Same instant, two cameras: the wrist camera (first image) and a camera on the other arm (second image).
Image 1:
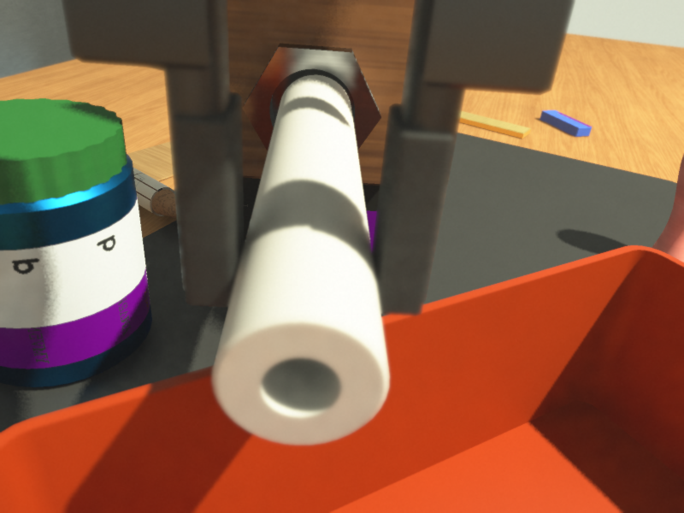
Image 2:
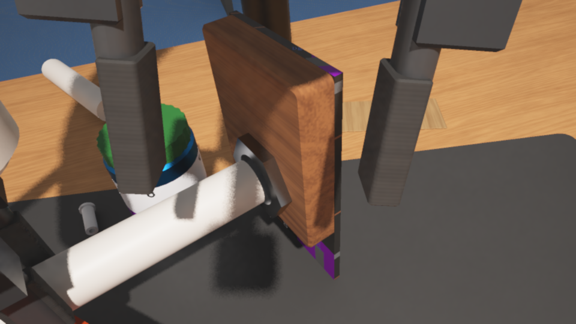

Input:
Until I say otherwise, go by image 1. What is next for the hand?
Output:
It's lined up and straight, so slide it straight in.
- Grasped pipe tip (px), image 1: (315, 111)
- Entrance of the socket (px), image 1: (312, 112)
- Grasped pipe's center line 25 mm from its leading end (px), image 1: (314, 134)
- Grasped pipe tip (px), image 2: (251, 181)
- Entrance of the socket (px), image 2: (255, 179)
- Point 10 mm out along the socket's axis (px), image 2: (239, 188)
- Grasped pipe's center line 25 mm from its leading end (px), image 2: (210, 203)
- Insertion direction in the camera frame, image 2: [0.82, -0.44, 0.37]
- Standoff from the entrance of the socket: 3 mm
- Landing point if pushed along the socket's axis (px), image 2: (256, 179)
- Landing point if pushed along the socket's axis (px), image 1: (315, 109)
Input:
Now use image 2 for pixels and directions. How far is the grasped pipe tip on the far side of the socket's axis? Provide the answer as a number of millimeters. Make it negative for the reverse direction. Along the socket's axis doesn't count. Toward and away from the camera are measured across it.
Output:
-2
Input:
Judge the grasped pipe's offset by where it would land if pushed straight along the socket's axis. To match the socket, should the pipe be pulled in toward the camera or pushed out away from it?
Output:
Pushed out
